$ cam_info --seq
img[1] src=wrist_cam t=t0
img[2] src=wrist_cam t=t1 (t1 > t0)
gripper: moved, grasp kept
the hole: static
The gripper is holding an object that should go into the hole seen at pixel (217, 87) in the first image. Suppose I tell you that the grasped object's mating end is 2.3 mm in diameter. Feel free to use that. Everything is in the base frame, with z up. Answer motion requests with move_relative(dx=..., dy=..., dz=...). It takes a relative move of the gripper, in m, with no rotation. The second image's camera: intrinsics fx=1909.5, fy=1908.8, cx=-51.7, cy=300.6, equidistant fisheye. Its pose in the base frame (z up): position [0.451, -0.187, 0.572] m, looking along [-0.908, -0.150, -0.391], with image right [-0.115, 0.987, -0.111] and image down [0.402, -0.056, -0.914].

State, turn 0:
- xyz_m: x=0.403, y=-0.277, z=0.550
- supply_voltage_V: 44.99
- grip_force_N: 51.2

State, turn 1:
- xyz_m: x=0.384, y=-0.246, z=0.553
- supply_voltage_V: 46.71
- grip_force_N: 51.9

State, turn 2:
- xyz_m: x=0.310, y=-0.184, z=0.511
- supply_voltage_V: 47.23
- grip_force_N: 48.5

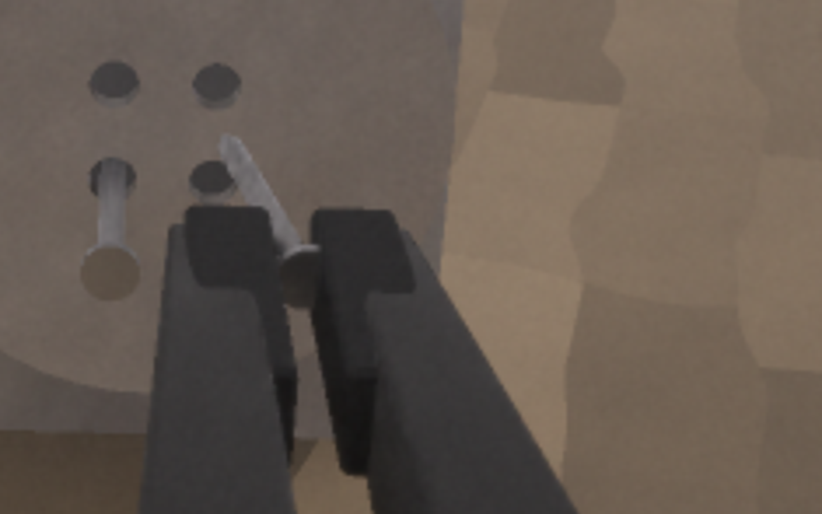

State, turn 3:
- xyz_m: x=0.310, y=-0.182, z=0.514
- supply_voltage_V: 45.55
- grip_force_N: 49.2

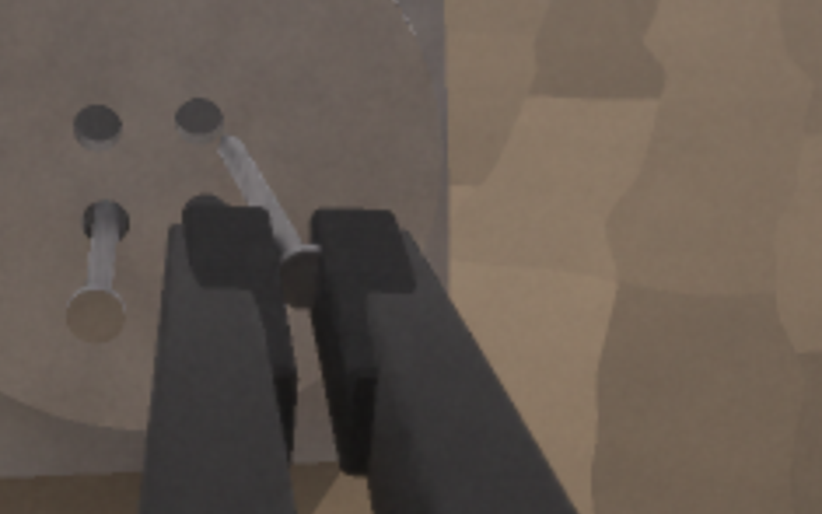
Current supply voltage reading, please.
45.55 V
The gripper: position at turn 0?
x=0.403, y=-0.277, z=0.550
